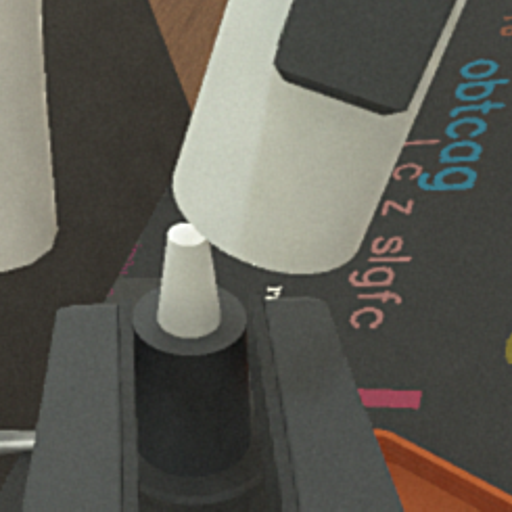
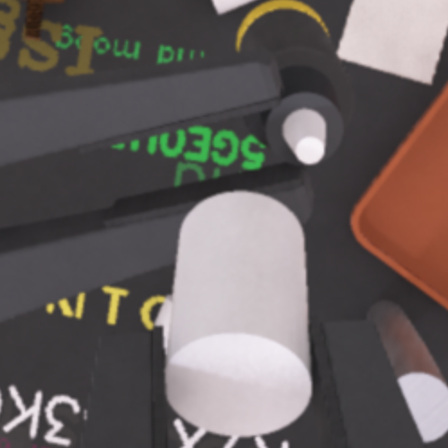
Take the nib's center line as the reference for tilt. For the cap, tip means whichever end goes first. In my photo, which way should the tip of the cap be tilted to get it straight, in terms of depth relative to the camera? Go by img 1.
Toward the camera
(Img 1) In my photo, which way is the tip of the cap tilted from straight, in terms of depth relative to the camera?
Away from the camera
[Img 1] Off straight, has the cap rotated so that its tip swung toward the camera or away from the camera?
Away from the camera
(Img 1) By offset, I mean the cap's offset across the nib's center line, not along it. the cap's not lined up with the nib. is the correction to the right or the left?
to the left
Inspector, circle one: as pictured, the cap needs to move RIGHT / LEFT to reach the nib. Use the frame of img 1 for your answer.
Left
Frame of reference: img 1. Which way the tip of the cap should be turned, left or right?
It should be turned to the right.
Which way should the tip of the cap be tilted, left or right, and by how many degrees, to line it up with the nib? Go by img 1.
Right, 15.4 degrees
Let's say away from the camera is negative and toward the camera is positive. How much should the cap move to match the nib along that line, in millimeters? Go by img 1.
-12.5 mm
